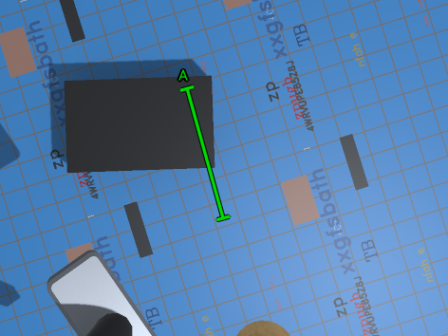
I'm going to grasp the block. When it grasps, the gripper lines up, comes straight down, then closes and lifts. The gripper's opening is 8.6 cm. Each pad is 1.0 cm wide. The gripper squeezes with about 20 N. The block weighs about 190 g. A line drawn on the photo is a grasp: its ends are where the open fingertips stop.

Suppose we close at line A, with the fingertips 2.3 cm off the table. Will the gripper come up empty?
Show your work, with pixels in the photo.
Open fingertips: (187, 88) and (223, 218)
Way in: a finger hits the block at (194, 85).
Answer: Yes
